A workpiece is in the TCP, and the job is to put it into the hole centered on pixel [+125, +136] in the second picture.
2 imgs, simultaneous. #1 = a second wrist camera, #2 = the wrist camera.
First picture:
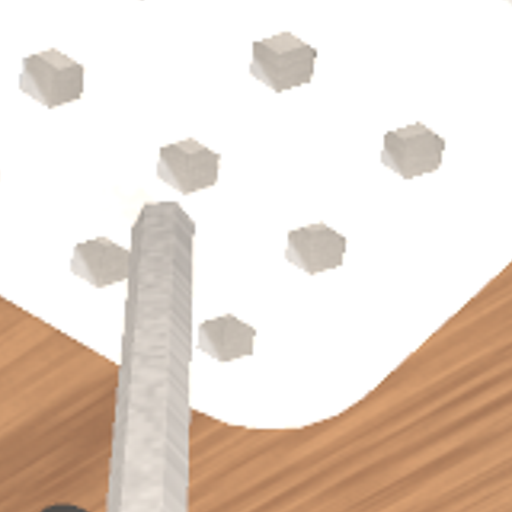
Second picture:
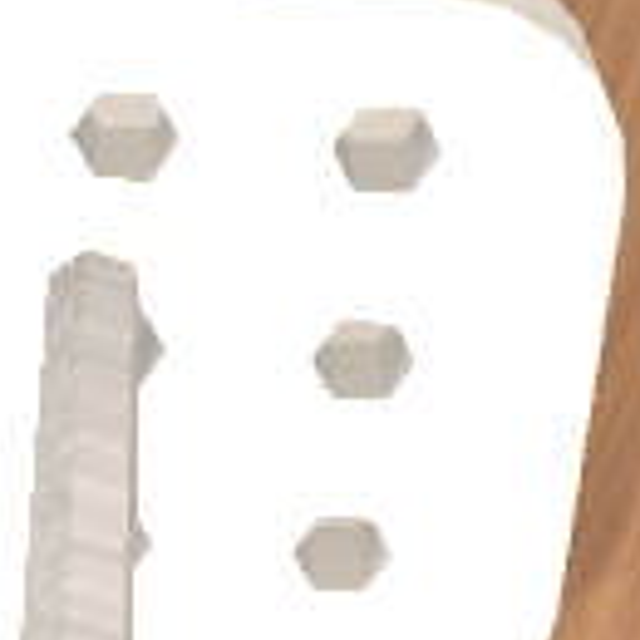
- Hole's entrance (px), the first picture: (100, 262)
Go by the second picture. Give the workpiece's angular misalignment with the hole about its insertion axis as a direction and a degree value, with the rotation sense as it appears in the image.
clockwise 18.0 deg
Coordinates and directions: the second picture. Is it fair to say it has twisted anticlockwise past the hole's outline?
No
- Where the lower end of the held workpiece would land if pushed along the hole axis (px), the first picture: (165, 211)
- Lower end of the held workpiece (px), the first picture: (163, 223)
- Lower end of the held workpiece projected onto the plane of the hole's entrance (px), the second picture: (95, 269)
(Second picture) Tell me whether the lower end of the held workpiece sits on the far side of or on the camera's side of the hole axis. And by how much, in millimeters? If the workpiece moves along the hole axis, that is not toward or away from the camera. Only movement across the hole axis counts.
Far side, 7.9 mm
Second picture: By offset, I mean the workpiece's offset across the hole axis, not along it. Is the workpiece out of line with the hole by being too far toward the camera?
No
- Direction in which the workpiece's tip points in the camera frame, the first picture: [-0.04, -0.47, 0.88]
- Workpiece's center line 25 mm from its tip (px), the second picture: (79, 608)
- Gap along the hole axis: 1.8 mm
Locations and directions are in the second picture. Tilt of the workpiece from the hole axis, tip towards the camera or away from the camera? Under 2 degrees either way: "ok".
Towards
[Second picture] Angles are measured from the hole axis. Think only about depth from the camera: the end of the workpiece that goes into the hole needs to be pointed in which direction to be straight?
Away from the camera
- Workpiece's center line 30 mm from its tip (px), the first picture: (149, 457)
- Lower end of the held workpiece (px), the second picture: (94, 286)
